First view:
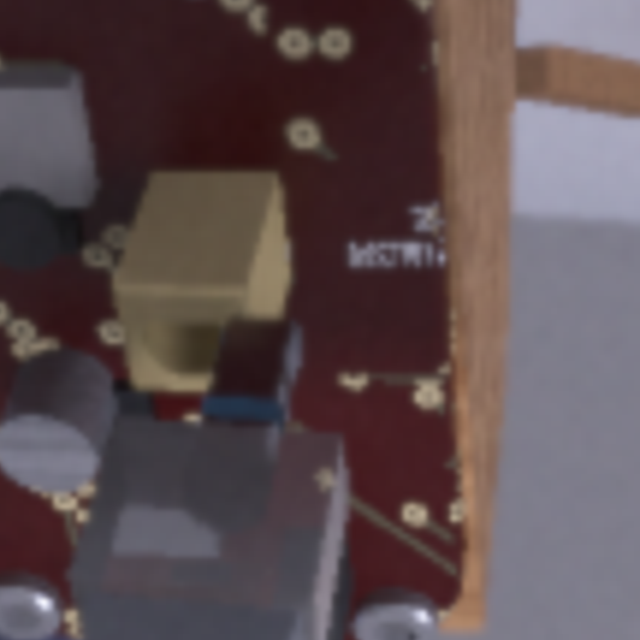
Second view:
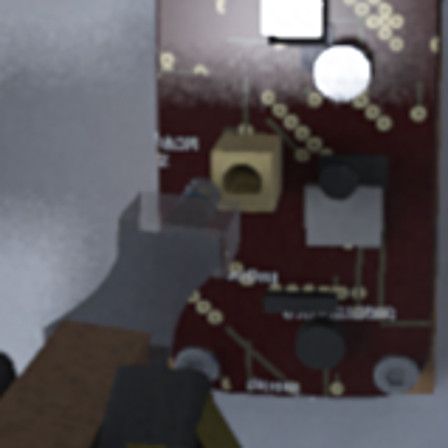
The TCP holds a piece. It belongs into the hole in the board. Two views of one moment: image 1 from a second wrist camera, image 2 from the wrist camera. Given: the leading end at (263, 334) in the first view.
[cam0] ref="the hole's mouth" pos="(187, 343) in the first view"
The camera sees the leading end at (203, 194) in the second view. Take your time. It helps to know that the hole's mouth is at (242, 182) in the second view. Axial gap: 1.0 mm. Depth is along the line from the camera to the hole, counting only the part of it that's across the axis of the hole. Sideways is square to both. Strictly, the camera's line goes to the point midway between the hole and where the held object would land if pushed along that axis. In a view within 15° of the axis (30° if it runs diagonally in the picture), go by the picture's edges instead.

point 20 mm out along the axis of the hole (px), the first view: (119, 585)
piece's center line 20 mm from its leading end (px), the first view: (205, 581)
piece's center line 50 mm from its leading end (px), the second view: (114, 342)
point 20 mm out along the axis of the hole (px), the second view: (220, 226)
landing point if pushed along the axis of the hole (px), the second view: (204, 192)
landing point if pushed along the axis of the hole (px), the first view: (266, 323)
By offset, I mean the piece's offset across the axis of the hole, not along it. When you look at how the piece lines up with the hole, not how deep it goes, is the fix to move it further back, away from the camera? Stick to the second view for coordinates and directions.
No
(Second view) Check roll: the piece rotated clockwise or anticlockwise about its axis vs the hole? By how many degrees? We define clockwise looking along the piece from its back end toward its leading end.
clockwise, 3°
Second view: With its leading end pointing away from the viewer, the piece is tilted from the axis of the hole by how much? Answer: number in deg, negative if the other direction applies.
0
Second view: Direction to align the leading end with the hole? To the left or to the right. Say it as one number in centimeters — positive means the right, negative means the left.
0.4
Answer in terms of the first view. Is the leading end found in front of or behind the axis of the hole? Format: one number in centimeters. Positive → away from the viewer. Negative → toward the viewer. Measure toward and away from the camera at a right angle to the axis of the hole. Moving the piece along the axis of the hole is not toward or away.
-0.3
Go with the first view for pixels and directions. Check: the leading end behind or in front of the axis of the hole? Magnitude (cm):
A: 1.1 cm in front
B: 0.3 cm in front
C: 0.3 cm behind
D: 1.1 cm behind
B
